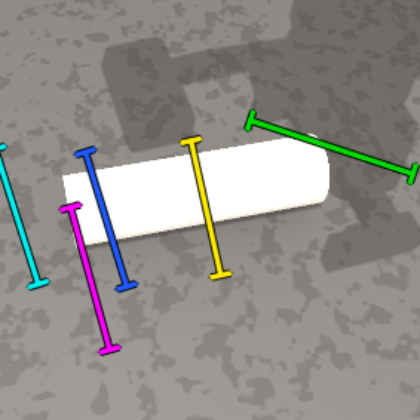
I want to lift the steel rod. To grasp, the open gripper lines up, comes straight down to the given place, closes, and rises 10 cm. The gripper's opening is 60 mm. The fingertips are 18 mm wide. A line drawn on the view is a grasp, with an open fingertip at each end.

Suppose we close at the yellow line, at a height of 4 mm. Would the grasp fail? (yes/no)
no
